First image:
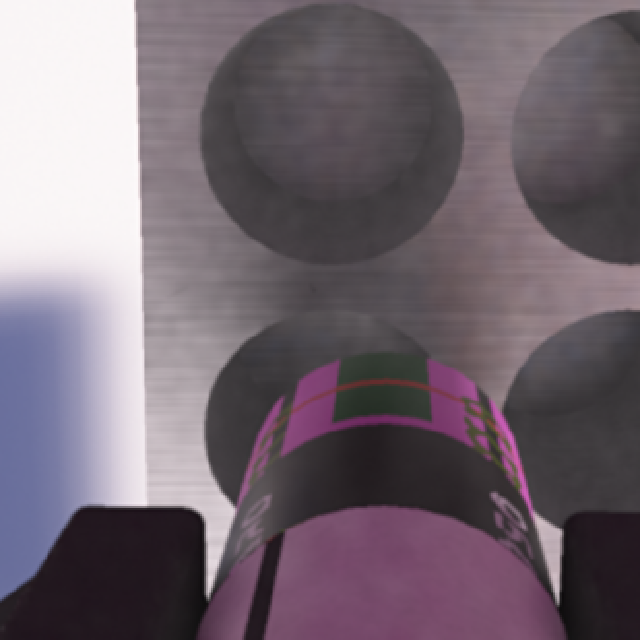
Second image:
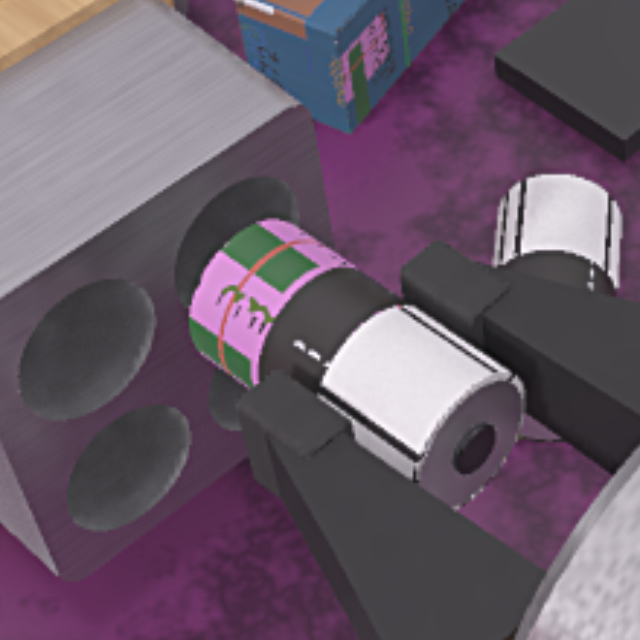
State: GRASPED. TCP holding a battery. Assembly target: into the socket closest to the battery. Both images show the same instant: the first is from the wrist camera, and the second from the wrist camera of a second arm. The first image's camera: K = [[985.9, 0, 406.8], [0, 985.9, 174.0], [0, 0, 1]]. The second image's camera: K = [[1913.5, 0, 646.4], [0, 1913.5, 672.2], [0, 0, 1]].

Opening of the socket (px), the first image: (330, 431)
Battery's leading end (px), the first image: (385, 477)
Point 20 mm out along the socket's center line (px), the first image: (328, 529)
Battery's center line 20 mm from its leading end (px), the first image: (383, 602)
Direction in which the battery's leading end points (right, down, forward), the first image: [-0.01, -0.18, 0.98]
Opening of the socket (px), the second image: (238, 247)
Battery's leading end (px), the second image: (248, 290)
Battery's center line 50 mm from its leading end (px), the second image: (471, 446)
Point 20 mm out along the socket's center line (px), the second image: (318, 310)
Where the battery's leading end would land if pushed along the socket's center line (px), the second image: (212, 261)
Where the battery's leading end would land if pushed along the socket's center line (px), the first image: (381, 437)
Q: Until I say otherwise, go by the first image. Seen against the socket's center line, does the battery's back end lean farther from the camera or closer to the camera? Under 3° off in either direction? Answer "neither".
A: neither
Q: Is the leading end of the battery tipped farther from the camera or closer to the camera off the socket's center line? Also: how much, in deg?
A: Closer, 1°
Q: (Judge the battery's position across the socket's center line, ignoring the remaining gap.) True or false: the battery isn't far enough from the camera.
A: False
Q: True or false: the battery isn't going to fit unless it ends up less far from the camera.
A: True
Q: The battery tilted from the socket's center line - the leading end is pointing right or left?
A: Right
